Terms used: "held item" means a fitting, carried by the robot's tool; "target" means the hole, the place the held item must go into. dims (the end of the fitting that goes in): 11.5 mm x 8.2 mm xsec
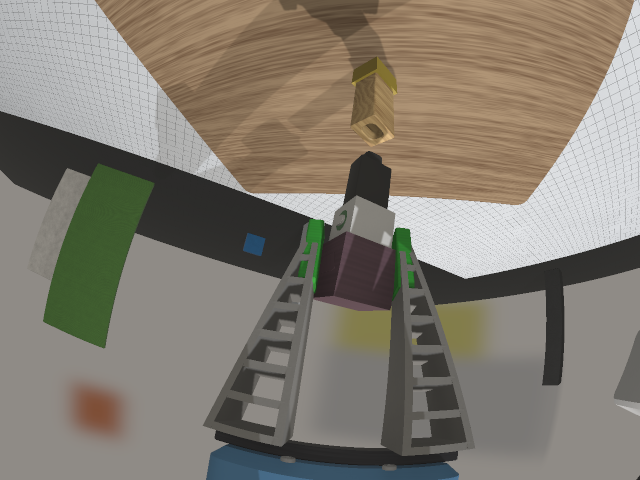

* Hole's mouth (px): (372, 132)
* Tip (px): (372, 156)
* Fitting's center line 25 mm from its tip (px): (367, 191)
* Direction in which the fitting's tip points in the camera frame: [0.21, -0.92, 0.33]
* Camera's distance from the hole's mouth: 16.2 cm
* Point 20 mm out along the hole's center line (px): (370, 157)
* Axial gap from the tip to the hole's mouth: 10.9 mm
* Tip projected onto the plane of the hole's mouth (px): (373, 143)
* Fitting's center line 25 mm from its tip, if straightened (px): (370, 191)
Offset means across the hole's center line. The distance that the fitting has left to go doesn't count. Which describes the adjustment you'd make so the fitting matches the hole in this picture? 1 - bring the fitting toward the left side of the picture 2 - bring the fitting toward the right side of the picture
1
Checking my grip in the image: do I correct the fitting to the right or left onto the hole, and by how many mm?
Left, 1.0 mm
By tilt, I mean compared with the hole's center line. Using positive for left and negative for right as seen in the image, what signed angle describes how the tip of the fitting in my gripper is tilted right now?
-3°
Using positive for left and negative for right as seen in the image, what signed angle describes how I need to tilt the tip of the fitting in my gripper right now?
3°
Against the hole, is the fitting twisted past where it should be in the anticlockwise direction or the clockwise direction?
anticlockwise
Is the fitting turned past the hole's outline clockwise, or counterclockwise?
counterclockwise
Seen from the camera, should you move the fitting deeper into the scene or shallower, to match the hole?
Shallower
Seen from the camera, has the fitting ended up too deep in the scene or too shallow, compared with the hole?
Too deep
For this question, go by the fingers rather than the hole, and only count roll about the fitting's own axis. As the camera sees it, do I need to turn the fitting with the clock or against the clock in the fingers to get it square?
against
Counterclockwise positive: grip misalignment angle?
-26°
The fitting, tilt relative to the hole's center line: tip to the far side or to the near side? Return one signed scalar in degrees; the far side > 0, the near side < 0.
-1
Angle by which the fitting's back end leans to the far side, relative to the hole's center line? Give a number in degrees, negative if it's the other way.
1
